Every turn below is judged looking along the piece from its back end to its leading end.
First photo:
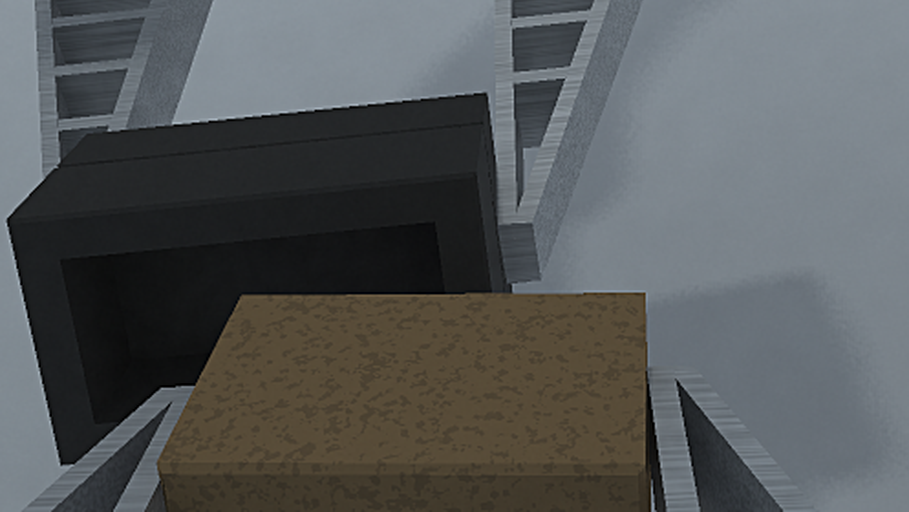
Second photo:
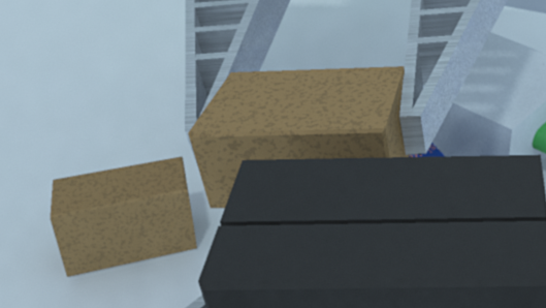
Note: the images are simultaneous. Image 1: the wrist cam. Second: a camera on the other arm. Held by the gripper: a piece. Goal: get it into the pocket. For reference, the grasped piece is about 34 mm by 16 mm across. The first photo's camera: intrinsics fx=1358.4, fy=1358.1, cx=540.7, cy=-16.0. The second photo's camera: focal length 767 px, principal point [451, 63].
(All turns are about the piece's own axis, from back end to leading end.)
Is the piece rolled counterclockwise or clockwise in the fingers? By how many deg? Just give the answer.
0°
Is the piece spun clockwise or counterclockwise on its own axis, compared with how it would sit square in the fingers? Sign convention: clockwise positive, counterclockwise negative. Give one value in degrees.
0
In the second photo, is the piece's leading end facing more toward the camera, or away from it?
toward
